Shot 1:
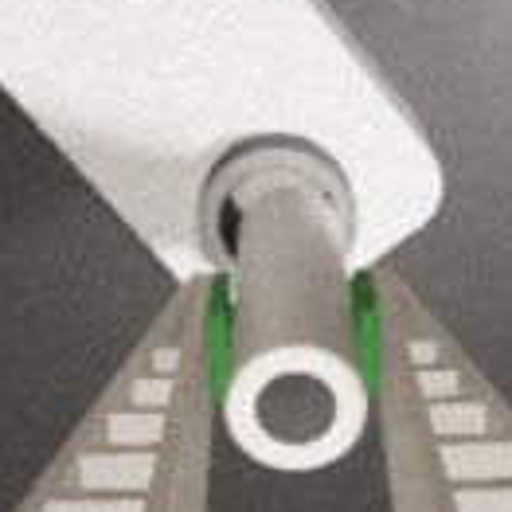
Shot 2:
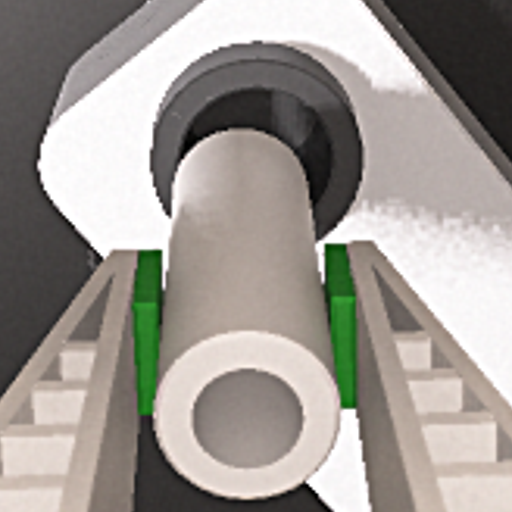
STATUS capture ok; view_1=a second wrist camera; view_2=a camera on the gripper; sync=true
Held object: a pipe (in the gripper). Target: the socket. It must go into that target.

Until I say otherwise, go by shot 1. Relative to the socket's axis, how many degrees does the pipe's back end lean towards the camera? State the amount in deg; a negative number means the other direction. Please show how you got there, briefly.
If it were straight, the pipe would be seen about 20° from end-on
It's seen about 20° from end-on
Its back end leans 20 - 20 = 0°
=> 0
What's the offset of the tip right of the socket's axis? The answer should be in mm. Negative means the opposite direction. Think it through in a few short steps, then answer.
Tip at (290, 235), socket at (277, 223)
Gap along the axis ≈ 8.3 mm
Pushed straight in, it lands at (289, 218)
Its miss has a component of 12.8 px right
Scale that way ≈ 6.05 px/mm
Offset = 12.8 / 6.05 = 2.1 mm
=> 2.1
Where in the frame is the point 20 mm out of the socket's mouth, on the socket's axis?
(277, 268)
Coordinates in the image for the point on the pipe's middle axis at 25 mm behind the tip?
(292, 296)
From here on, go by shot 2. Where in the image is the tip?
(240, 193)
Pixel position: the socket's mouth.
(256, 163)
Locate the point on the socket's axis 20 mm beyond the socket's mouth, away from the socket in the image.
(260, 219)
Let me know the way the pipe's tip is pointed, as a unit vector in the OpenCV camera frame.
[0.00, -0.33, 0.94]
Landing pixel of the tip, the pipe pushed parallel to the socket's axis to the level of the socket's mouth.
(239, 170)
